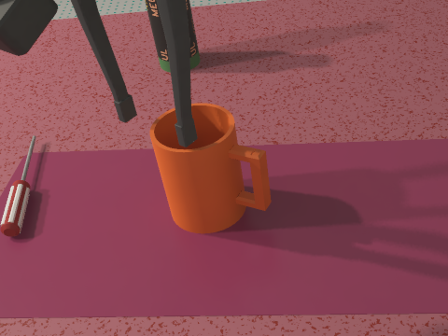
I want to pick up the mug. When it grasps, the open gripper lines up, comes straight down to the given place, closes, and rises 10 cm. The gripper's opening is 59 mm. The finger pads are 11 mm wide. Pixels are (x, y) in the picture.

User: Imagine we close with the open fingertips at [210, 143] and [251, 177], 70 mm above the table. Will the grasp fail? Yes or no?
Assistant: No
